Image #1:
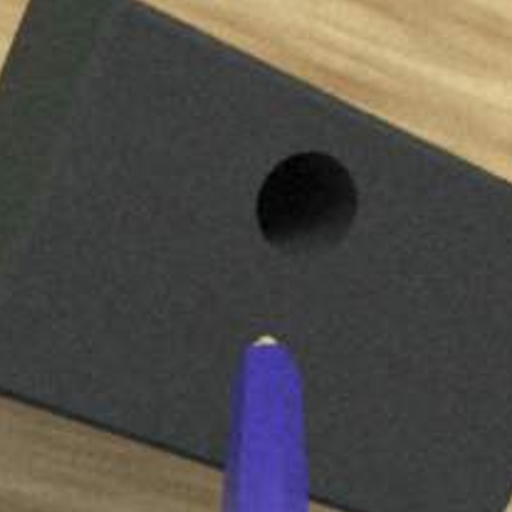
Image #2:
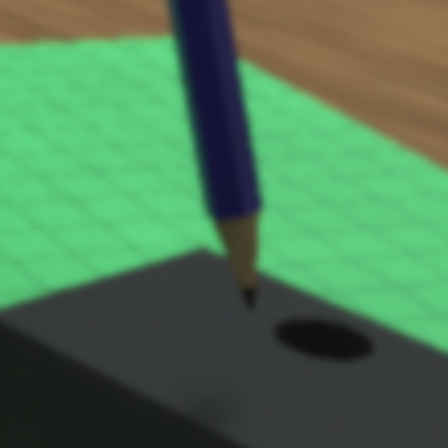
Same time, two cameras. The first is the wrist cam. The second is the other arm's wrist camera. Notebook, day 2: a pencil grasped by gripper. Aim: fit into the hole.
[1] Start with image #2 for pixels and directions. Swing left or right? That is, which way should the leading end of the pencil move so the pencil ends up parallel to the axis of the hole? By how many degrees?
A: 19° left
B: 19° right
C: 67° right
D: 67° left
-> A
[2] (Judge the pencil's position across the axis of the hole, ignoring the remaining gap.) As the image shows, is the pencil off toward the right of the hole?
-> No
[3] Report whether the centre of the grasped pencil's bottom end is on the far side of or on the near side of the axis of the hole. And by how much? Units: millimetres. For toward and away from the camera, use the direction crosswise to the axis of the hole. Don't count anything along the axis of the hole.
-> near side, 12.1 mm
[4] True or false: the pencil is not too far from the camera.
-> True
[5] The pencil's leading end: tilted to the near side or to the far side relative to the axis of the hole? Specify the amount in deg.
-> near side, 3°
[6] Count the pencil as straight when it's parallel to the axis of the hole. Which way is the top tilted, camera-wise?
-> Away from the camera.
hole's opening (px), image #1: [307, 205]
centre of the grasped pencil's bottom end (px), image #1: [266, 337]
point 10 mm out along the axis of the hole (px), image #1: [340, 224]
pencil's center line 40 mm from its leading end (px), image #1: [264, 471]
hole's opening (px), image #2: [323, 339]
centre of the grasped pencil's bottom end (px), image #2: [252, 309]
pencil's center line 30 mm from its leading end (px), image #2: [209, 71]
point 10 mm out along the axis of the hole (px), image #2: [338, 267]
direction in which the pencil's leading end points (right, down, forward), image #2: [0.24, 0.94, 0.26]
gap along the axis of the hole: 7.3 mm
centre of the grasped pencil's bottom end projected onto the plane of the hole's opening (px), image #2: [242, 363]
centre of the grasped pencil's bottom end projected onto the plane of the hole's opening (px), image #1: [246, 319]
